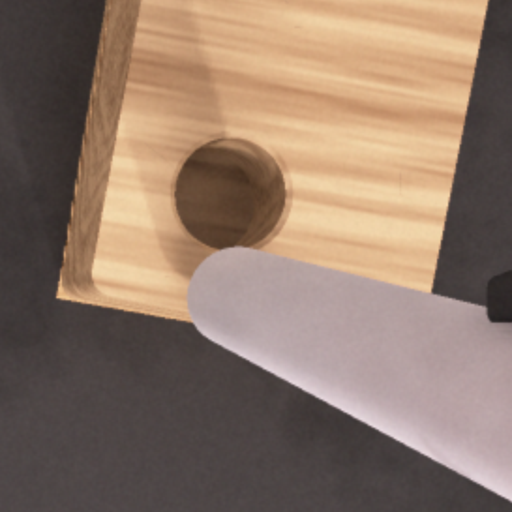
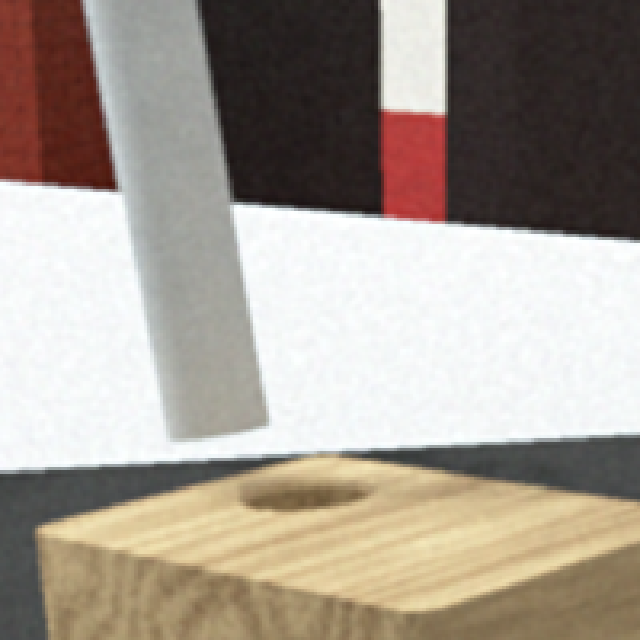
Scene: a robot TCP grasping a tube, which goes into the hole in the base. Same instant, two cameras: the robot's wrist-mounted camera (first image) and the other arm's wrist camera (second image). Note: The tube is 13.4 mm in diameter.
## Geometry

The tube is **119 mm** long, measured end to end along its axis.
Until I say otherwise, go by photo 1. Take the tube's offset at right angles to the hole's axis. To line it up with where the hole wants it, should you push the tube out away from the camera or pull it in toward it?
Push out
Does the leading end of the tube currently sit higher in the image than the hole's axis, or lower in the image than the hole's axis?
lower
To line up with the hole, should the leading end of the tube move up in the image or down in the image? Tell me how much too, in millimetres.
14 mm up
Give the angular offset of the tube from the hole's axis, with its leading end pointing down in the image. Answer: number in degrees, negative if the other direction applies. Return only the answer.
-7
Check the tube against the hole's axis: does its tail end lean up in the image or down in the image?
down
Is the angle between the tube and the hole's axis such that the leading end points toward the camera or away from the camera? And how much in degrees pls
2 degrees away
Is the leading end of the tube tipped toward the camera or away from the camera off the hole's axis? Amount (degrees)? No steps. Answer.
2 degrees away
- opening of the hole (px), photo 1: x=231, y=193
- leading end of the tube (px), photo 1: x=236, y=296
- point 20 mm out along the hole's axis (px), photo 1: x=273, y=178
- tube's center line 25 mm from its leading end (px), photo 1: x=288, y=317
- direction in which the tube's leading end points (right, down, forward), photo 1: [-0.03, -0.19, 0.98]
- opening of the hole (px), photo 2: x=307, y=494
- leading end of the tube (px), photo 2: x=219, y=432
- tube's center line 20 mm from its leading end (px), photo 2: x=190, y=275
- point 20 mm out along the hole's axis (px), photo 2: x=293, y=335
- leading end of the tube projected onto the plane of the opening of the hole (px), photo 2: x=224, y=484
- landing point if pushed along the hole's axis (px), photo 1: x=223, y=297
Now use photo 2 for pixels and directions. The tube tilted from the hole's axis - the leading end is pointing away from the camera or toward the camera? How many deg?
5 degrees toward
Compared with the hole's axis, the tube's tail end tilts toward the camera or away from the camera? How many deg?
5 degrees away
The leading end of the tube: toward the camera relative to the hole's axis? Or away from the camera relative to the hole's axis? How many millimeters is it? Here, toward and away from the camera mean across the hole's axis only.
10 mm away
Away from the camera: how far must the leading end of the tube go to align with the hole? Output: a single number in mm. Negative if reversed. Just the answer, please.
-10
